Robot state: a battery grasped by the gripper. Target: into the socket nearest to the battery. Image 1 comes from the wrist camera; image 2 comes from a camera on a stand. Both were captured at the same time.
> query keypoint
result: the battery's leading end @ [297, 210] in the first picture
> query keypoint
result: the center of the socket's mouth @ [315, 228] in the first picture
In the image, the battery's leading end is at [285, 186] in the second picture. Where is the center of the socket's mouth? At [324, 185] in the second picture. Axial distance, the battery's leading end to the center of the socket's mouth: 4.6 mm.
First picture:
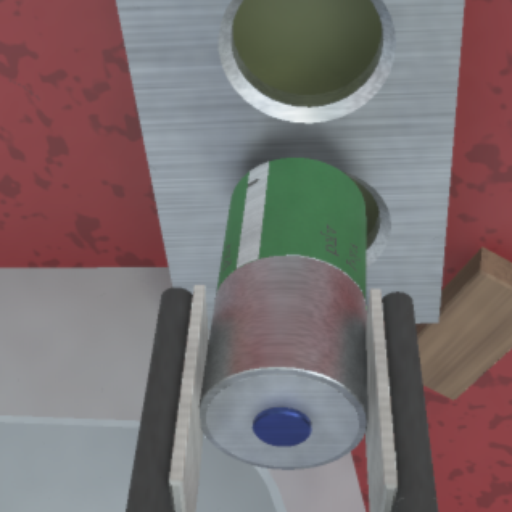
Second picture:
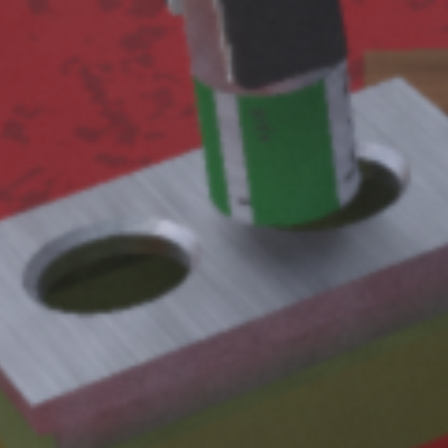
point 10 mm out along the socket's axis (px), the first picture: [316, 262]
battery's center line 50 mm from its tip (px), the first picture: [282, 423]
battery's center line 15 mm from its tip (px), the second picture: [275, 112]
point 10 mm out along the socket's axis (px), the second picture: [316, 136]
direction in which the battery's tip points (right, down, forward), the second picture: [0.03, 0.85, 0.53]
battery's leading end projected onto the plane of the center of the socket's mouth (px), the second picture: [288, 208]
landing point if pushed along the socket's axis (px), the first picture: [298, 196]
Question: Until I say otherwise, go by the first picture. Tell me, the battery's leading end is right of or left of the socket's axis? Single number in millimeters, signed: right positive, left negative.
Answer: -3.5
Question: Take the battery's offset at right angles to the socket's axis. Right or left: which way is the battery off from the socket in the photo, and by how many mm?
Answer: Left, 3.5 mm
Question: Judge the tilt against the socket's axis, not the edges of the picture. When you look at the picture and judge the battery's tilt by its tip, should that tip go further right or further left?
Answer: The tip should go further left.
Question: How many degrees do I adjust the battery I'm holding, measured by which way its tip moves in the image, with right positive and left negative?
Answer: -2°
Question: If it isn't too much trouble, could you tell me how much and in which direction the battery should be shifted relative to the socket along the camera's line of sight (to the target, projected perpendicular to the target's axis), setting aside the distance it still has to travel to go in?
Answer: 8.4 mm away from the camera
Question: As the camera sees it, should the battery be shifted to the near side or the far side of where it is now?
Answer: the far side
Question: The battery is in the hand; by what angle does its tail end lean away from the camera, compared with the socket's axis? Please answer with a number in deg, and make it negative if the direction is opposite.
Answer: 1
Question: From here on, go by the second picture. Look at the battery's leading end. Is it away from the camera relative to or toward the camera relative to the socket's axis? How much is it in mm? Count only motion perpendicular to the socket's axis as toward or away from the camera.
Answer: toward, 6.0 mm
